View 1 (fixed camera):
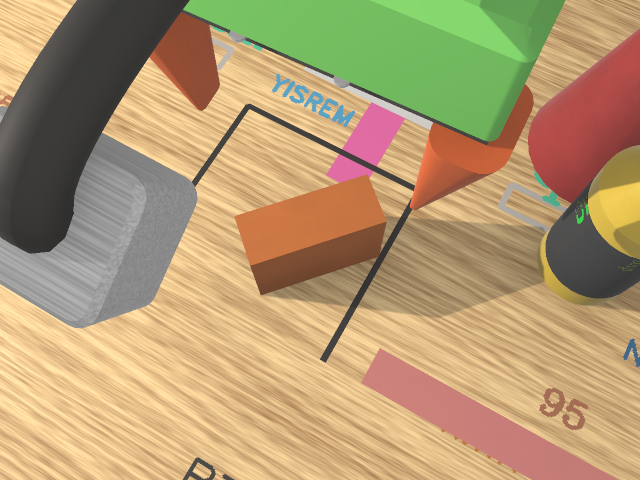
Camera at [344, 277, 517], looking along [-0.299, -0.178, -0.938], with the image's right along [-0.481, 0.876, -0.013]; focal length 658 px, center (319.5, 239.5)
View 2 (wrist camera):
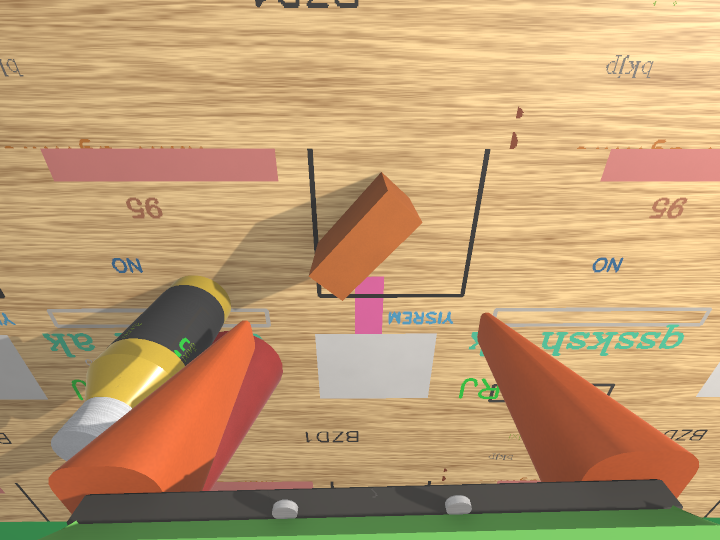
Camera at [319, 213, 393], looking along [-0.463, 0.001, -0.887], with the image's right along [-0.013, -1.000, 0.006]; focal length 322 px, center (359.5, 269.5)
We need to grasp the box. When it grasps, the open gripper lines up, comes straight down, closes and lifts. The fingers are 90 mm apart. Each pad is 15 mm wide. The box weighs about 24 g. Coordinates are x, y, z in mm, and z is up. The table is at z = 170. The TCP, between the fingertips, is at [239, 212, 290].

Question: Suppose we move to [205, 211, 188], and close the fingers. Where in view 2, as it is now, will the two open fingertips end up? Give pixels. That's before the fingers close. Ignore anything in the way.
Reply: [302, 281] and [425, 277]

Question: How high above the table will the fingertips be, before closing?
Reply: 18 mm

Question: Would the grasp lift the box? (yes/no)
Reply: no

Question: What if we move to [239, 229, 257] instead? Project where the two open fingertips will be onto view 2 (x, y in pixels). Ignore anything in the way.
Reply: [236, 290] and [420, 284]

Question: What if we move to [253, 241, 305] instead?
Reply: [146, 330] and [413, 321]

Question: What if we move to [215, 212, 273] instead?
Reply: [271, 349] and [458, 343]

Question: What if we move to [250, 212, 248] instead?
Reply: [273, 263] and [454, 256]
